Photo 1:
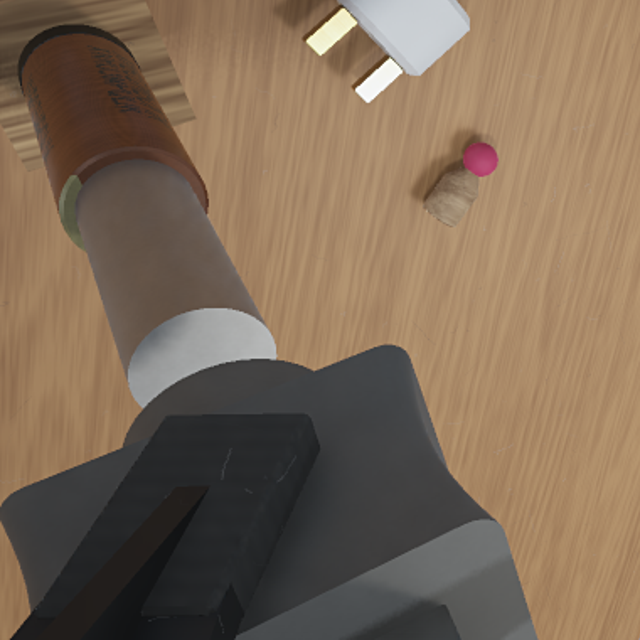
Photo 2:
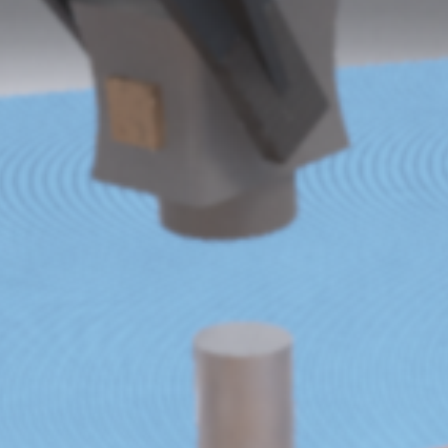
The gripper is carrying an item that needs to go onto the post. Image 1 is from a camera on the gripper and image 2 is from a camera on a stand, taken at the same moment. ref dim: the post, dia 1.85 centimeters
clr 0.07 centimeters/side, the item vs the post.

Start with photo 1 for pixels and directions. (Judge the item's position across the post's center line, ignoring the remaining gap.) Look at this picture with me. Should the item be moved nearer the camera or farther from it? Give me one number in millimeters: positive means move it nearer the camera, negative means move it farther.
-2.7 mm
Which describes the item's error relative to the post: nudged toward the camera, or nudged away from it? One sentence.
It's nudged toward the camera.
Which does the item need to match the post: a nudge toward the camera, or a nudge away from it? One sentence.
It needs a nudge away from the camera.
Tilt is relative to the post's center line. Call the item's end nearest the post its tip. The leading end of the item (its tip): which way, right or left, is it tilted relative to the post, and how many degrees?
Right, 4°
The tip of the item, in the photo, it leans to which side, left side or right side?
right
